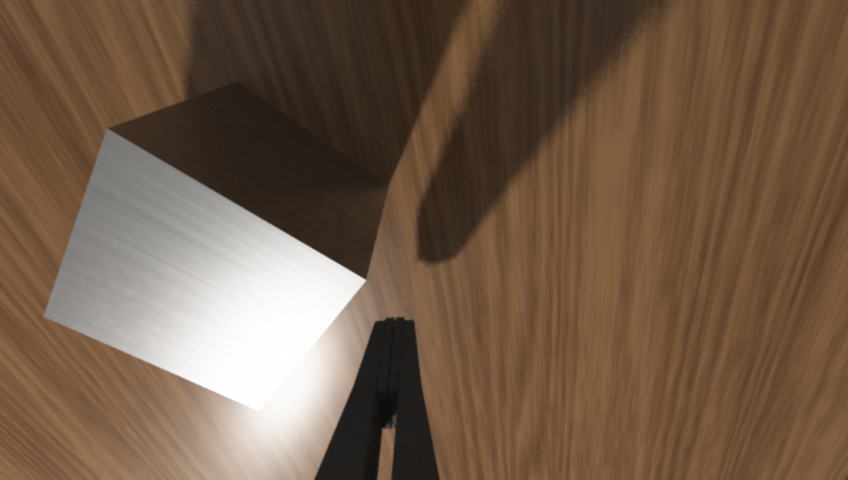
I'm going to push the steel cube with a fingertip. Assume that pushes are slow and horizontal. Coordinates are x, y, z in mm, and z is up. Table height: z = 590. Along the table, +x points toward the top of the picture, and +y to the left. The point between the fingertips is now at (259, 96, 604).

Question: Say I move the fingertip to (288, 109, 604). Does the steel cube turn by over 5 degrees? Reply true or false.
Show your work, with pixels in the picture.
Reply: The push goes from (397, 336) to (331, 228).
In the picture, it goes mostly up.
The center of mass is at (247, 239). Projected to the push's height, it's at (255, 229).
The push's line passes right of the center of mass.
Pushing up, right of the center of mass, turns it counterclockwise.
Answer: true
